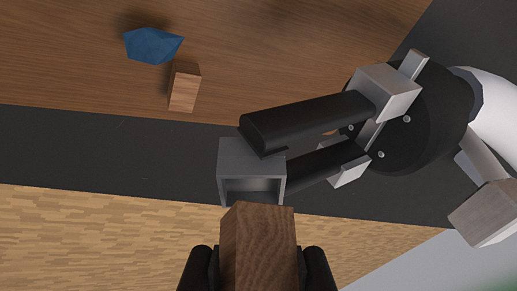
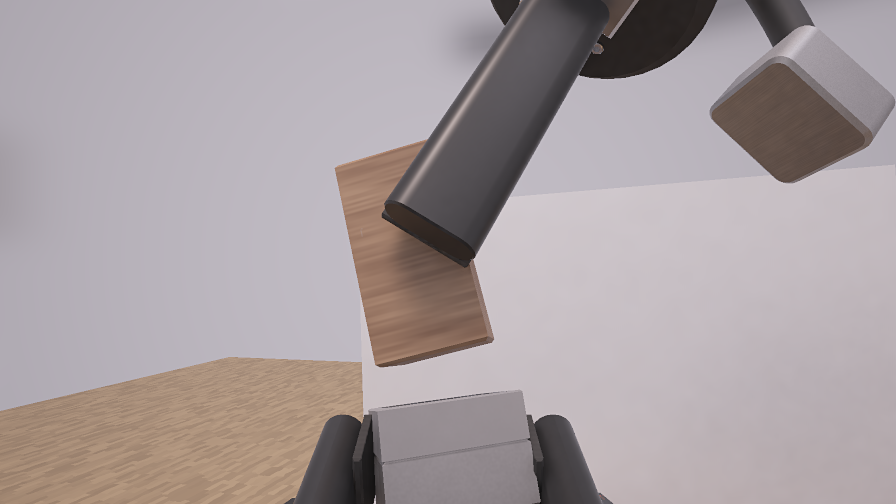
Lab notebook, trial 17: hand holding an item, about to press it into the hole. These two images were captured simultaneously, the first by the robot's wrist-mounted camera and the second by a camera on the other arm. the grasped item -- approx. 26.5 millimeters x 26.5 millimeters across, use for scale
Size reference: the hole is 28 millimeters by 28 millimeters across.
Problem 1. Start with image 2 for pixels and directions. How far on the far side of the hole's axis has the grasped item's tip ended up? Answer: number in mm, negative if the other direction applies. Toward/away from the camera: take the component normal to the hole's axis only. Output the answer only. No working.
-1.4
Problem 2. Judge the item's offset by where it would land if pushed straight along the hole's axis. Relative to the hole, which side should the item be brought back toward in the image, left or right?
Left
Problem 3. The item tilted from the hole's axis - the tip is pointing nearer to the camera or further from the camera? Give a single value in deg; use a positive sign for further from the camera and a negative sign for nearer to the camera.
2
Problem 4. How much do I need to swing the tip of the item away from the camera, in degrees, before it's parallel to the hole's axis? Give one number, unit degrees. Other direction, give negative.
-2
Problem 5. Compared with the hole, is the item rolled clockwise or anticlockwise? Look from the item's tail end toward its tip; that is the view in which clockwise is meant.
clockwise
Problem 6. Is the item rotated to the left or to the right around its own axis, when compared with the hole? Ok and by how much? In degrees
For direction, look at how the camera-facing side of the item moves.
21° left
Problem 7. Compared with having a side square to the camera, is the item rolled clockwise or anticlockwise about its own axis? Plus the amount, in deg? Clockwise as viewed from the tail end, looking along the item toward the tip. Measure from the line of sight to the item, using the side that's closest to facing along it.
9° clockwise
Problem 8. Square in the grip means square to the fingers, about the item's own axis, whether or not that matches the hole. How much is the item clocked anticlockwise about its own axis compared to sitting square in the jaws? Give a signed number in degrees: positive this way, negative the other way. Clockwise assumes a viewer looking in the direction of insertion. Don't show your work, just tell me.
-21
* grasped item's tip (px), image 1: [255, 212]
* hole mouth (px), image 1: [251, 193]
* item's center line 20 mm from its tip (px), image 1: [255, 256]
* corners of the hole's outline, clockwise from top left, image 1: [220, 178], [281, 178], [278, 206], [225, 206]
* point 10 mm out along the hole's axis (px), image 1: [251, 212]
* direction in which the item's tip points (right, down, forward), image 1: [-0.02, -0.85, 0.53]
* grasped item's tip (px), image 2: [441, 354]
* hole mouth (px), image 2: [438, 400]
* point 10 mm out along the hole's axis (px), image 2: [433, 359]
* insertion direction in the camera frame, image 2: [0.13, 0.95, -0.27]
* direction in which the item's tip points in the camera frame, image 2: [0.24, 0.95, -0.22]
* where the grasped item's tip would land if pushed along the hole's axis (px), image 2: [446, 398]
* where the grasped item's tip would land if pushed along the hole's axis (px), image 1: [255, 191]
